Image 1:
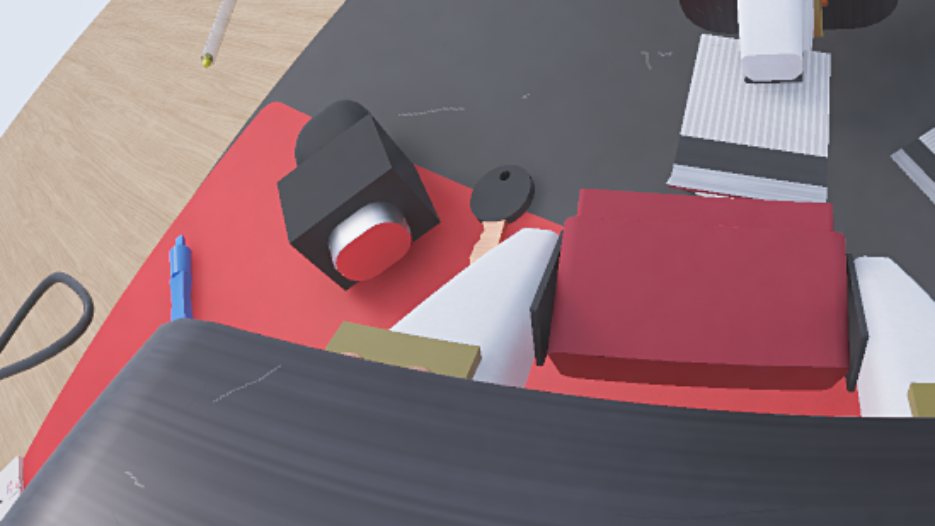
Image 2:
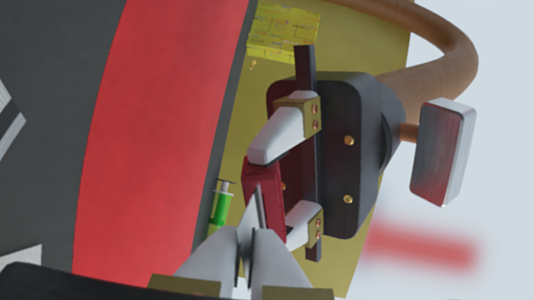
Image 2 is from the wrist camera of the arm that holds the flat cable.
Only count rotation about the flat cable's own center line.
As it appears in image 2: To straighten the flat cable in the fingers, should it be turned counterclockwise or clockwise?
Clockwise
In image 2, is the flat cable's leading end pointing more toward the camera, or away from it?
Away
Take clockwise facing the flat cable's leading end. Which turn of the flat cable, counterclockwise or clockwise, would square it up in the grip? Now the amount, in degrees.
13° counterclockwise
